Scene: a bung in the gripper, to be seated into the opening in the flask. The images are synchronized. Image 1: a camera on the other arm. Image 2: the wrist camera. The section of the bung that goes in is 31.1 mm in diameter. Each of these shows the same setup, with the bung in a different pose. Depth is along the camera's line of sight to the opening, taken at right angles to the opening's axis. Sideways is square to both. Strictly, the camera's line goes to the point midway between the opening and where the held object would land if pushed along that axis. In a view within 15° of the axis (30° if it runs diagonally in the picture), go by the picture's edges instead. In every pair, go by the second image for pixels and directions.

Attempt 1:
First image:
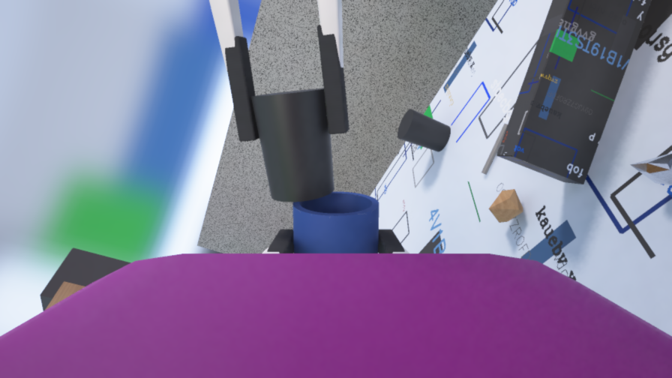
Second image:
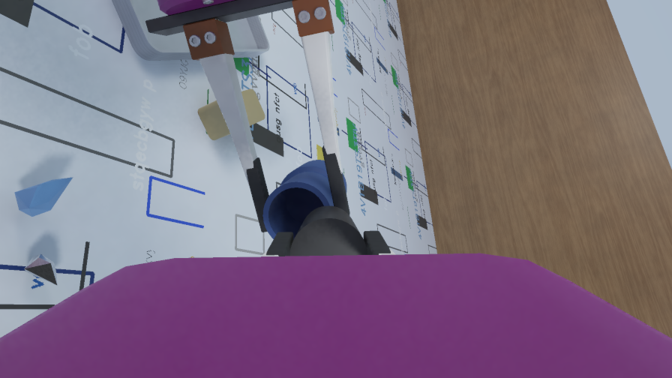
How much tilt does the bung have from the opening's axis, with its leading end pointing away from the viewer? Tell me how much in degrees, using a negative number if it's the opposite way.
+5

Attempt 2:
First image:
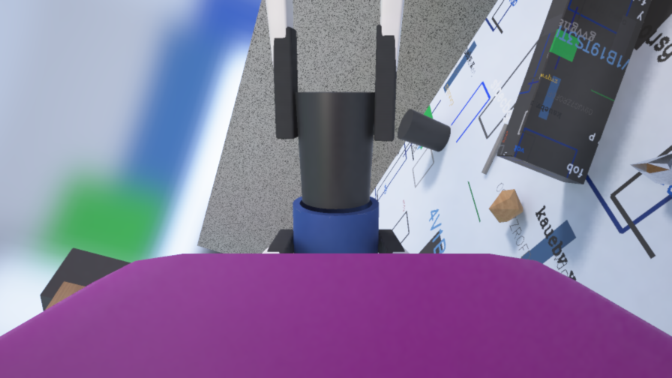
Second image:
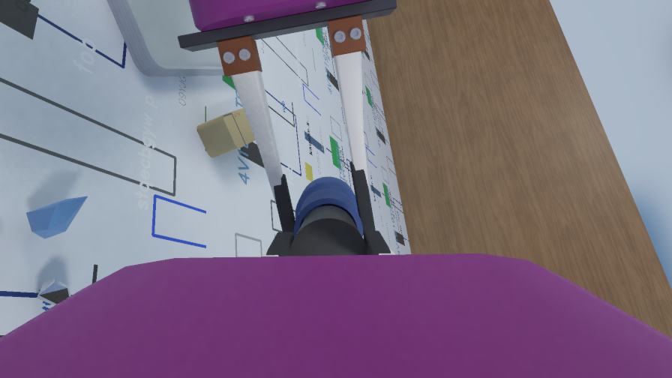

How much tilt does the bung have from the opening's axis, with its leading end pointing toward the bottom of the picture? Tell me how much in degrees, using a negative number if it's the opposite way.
0

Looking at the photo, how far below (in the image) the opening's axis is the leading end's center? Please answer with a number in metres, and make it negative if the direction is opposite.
-0.0003

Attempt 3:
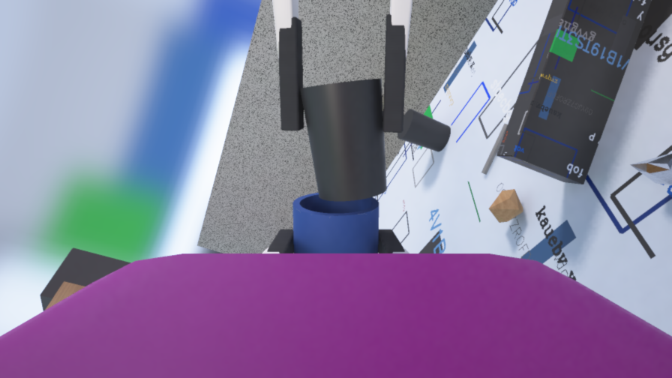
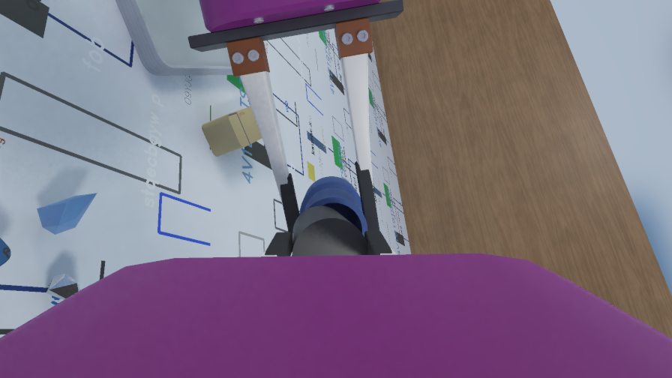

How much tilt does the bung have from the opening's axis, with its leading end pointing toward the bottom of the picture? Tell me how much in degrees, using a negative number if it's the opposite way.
0

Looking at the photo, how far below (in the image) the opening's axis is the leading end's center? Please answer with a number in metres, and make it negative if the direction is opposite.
-0.0003

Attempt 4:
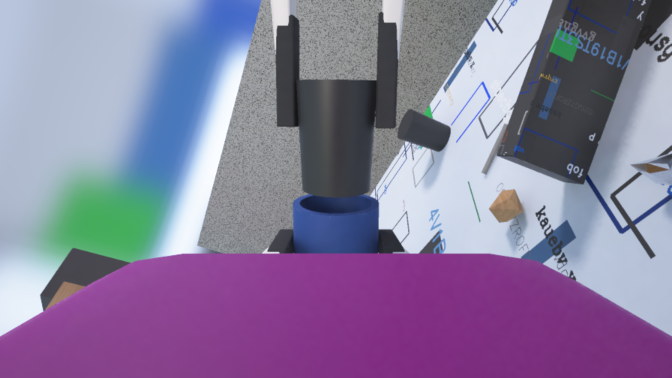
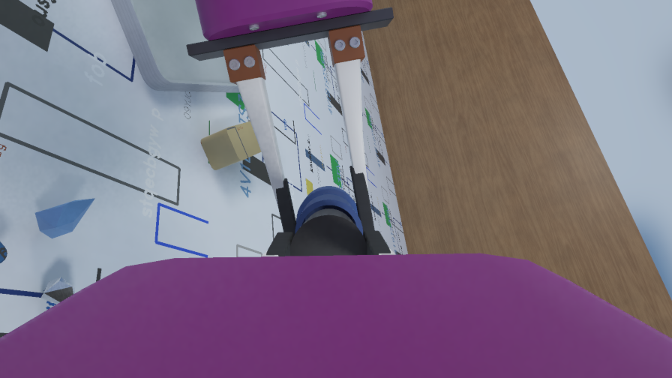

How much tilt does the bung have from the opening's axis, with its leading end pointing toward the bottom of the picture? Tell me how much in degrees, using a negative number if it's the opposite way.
0

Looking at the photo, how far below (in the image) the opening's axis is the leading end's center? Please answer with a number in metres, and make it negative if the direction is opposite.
+0.0002

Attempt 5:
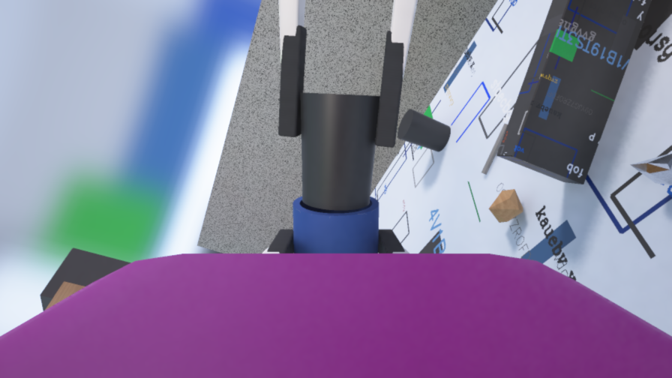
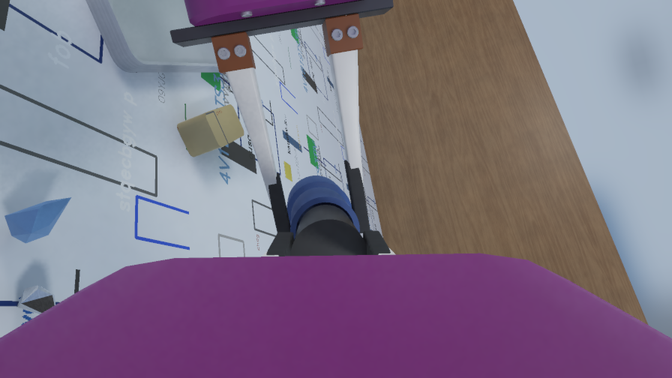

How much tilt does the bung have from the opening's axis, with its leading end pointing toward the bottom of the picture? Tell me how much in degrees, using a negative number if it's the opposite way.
-1

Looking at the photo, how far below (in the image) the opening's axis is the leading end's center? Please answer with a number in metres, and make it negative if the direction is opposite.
0.0000
